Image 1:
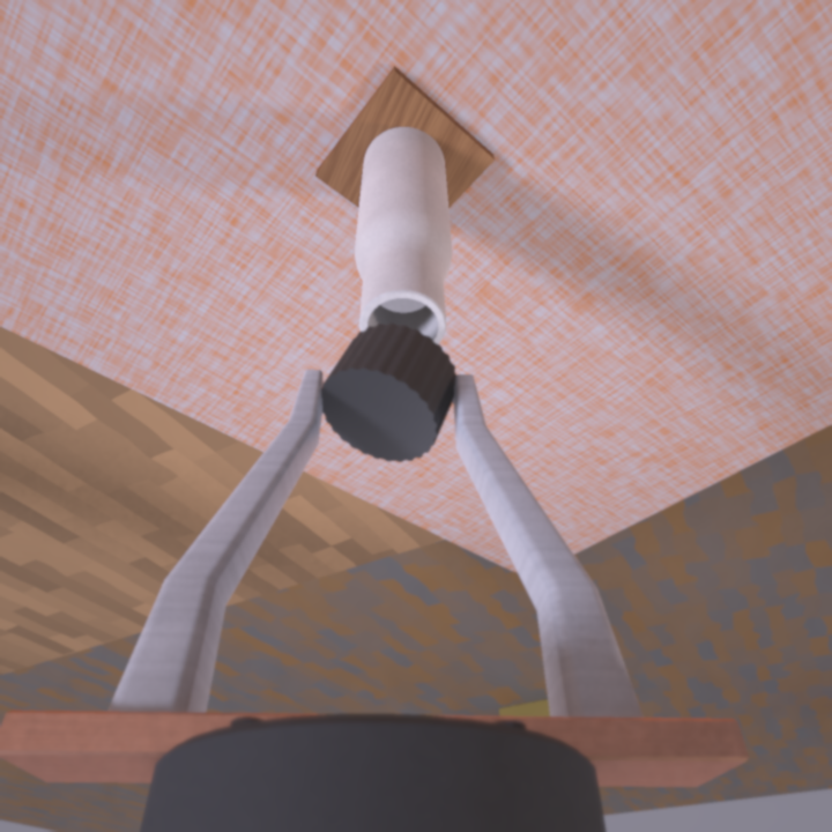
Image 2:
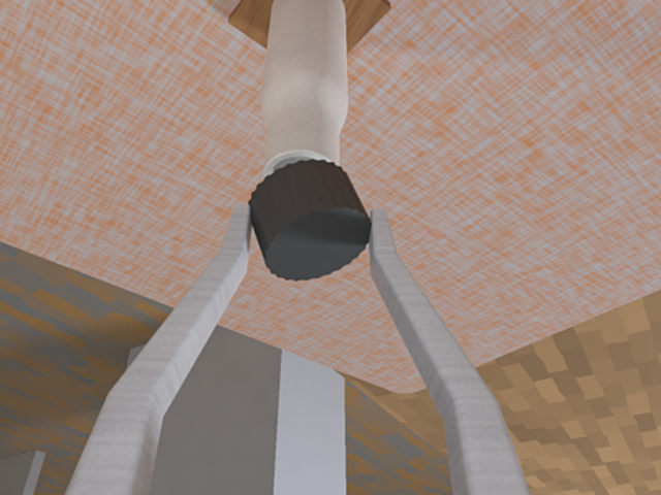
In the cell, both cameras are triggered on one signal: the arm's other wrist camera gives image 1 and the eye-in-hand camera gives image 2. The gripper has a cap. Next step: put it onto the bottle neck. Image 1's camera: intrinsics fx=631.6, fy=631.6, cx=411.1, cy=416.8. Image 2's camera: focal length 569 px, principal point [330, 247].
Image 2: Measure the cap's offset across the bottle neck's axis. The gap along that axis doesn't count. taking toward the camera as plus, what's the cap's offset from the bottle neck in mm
+5 mm

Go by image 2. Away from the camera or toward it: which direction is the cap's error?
Toward the camera.
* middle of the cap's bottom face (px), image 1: [402, 371]
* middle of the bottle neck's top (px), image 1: [402, 327]
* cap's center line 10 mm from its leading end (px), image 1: [388, 397]
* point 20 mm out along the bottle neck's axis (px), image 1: [402, 380]
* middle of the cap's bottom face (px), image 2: [299, 198]
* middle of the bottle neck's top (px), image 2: [301, 179]
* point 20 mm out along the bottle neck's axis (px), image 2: [298, 232]
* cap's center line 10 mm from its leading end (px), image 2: [311, 225]
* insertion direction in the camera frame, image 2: [0.00, -0.79, 0.61]
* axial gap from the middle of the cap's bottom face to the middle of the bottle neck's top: 12 mm
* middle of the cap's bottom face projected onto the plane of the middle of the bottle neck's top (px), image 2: [301, 168]
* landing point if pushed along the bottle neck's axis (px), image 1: [402, 341]

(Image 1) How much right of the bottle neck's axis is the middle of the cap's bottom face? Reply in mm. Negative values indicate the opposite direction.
0
